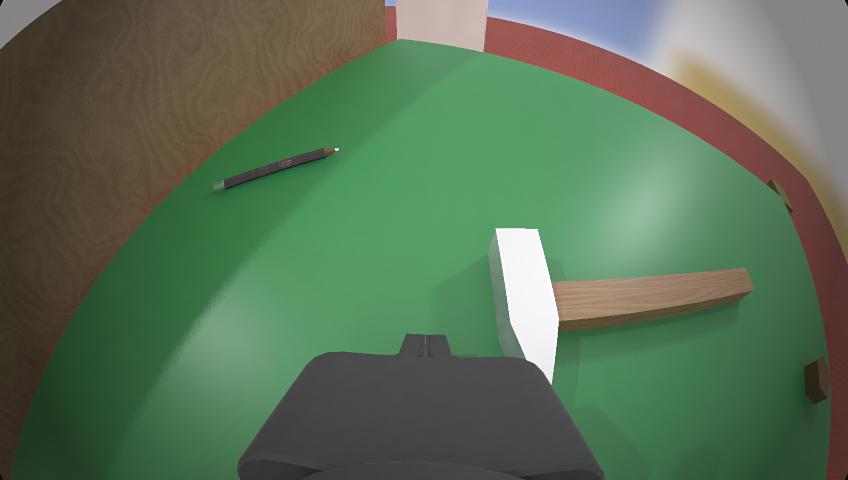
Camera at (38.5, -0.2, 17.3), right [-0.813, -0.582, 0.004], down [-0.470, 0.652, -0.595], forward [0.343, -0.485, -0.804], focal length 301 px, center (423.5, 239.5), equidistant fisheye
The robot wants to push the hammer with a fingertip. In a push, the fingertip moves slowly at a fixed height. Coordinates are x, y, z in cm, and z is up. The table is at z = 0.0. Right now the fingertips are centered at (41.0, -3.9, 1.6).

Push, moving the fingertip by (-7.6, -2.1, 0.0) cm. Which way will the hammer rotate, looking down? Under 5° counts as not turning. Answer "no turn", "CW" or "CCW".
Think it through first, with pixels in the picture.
The push goes from (425, 347) to (563, 387).
In the picture, it goes mostly right.
The center of mass is at (547, 301).
The push's line passes below the center of mass.
Pushing right, below the center of mass, turns it counterclockwise.
Answer: CCW

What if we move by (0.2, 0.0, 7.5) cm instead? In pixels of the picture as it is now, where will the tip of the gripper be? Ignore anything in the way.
(423, 277)

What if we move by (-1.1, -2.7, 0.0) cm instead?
(469, 320)

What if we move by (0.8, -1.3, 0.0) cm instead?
(427, 320)
